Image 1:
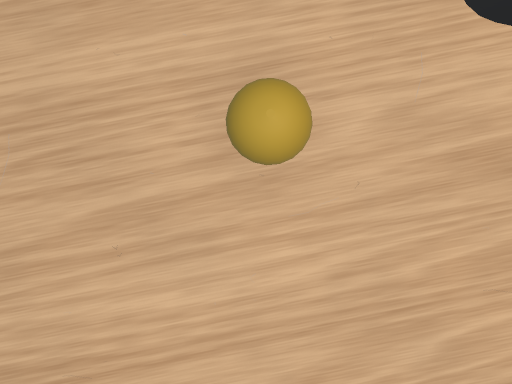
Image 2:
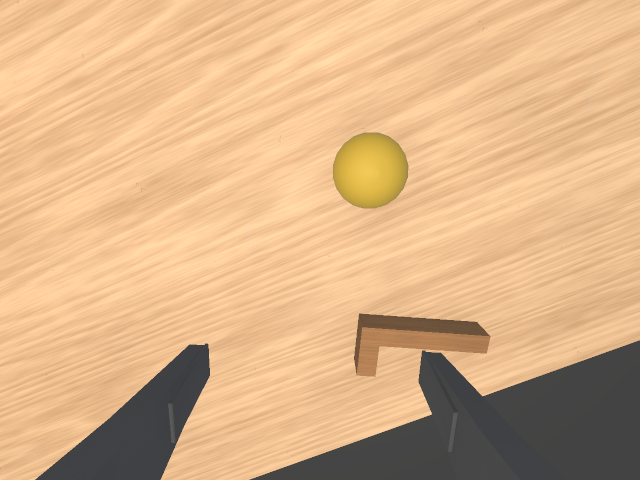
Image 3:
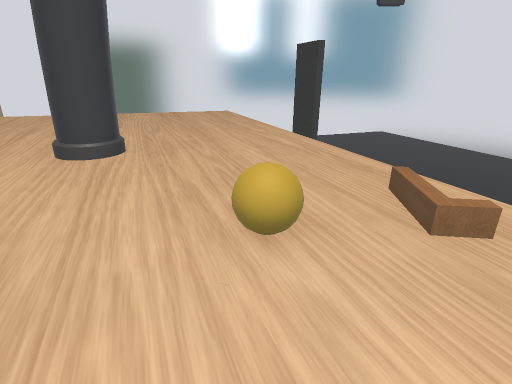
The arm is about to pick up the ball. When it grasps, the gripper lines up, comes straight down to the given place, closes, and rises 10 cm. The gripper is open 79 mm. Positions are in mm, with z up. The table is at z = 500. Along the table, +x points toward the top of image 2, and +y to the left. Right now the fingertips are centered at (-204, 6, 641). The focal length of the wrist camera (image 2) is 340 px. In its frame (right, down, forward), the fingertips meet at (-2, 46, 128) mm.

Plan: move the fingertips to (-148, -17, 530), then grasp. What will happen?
It's held firmly, and lifts cleanly.

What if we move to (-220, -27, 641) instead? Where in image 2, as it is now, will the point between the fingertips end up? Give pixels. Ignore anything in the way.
(399, 398)

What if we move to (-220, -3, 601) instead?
(333, 344)
